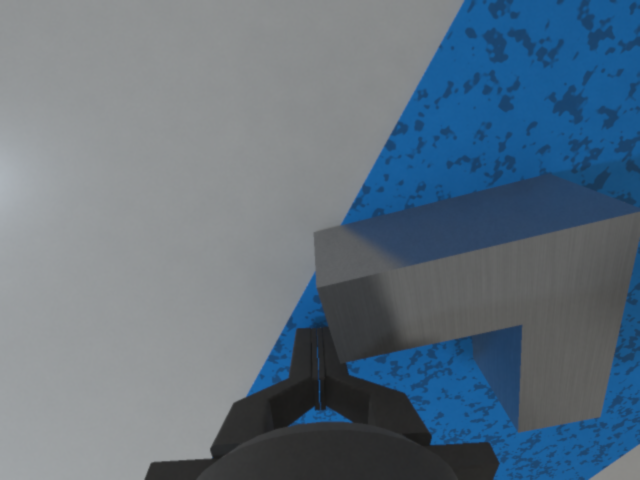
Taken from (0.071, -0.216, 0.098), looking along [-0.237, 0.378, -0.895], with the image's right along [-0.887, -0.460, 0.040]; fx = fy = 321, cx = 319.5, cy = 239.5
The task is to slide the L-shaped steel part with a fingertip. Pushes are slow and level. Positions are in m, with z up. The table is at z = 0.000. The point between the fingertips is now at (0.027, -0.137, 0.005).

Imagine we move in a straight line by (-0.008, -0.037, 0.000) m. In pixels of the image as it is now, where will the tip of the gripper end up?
(385, 278)

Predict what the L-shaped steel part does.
It slides, and turns clockwise by about 15° (seen from above).
